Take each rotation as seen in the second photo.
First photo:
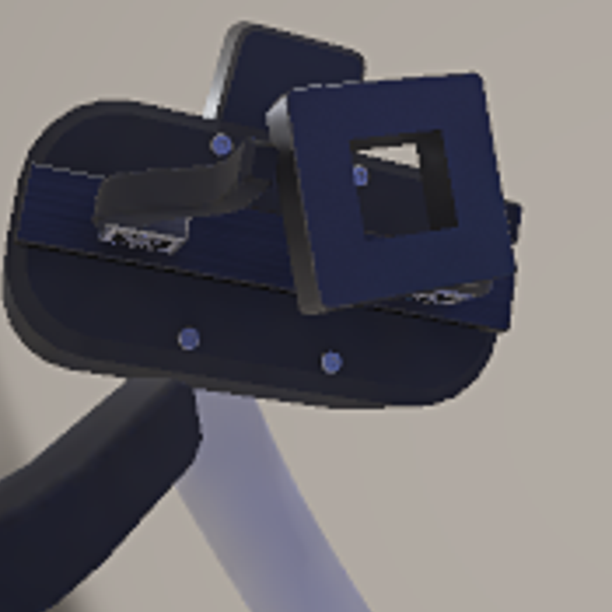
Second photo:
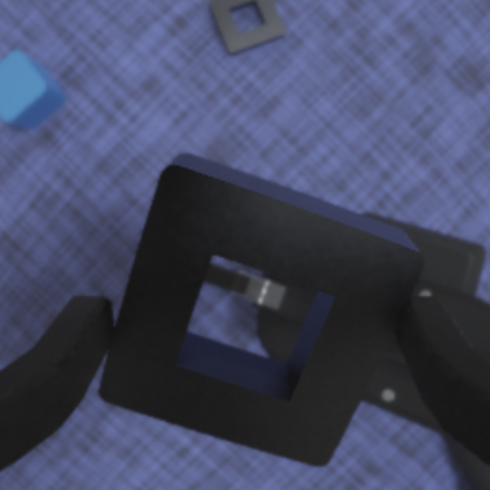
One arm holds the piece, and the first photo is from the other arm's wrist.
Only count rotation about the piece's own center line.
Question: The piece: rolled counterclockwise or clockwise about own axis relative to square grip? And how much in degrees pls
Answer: clockwise, 20 deg
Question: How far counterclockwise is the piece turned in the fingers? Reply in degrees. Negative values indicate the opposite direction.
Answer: -20
